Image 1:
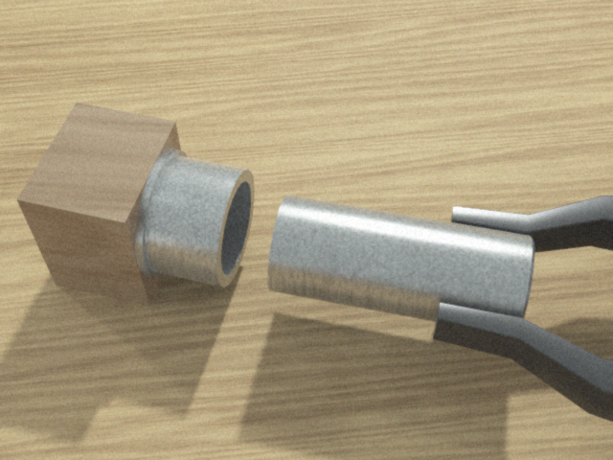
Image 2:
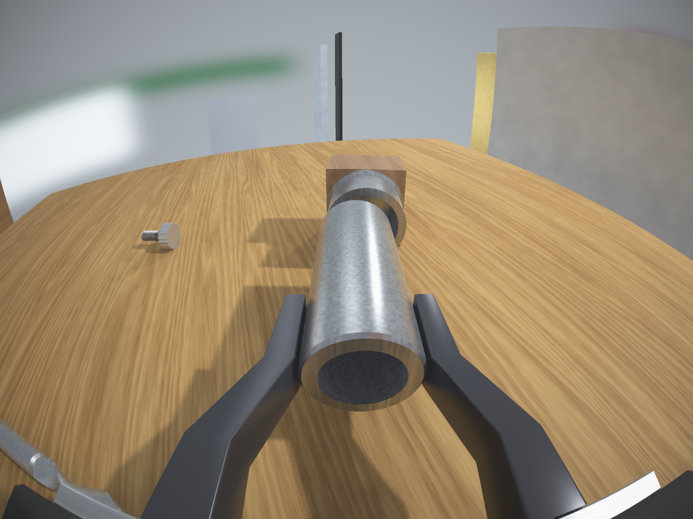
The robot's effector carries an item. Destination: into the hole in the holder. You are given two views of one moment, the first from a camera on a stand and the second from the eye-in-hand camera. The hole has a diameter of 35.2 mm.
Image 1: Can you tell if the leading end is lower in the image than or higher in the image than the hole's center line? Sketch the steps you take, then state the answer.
Leading end at (279, 242), hole at (236, 228)
Gap along the axis ≈ 18.1 mm
Pushed straight in, it lands at (231, 232)
Its miss has a component of 5.5 px down in the image
Scale that way ≈ 2.76 px/mm
Offset = 5.5 / 2.76 = 2.0 mm
Final answer: Lower

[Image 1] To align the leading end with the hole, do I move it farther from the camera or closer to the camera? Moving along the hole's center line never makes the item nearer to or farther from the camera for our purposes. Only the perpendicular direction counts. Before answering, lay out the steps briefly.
Image 1: leading end at (279, 242), hole at (236, 228)
Image 2: leading end at (355, 233), hole at (366, 226)
Let g be the gap along the axis, d the offset away from image 1's camera, and s the offset downward in image 1
s ≈ 2.0 mm
In image 1 it looks 15.9 mm out along the axis: 0.97 g + 0.24 d = 15.9
In image 2 it looks 3.3 mm out along the axis: 0.43 g + 0.77 d + 0.47 s = 3.3
Solving: g = 18.1 mm, d = -7.1 mm
Final answer: Farther

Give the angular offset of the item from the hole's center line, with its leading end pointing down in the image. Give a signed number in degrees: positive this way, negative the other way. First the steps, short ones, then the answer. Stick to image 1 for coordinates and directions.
Leading end at (279, 242)
50 mm back along its center line: (419, 267)
If it were straight, that would be at (418, 272)
The difference has a component of 4.5 px up in the image
At about 2.89 px/mm, that's 4.5 / 2.89 = 1.6 mm
Its rear end leans asin(1.6 / 50) = 2° that way, so its leading end points down in the image
Final answer: +2

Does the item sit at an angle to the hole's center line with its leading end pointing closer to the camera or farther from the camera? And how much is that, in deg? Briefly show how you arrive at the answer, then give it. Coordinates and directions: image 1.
If it were straight, the item would be seen about 79° from end-on
It's seen about 81° from end-on
Its rear end leans 81 - 79 = 2° farther from the camera, so its leading end points closer to the camera
Final answer: 2 deg closer
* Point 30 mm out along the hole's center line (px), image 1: (315, 244)
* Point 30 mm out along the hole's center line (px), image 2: (367, 254)
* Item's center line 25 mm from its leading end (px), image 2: (356, 260)
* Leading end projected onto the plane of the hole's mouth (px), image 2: (355, 218)

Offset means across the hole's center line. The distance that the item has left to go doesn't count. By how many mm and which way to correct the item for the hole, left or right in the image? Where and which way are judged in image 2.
5.5 mm right

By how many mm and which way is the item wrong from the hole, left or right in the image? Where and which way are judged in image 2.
5.5 mm left
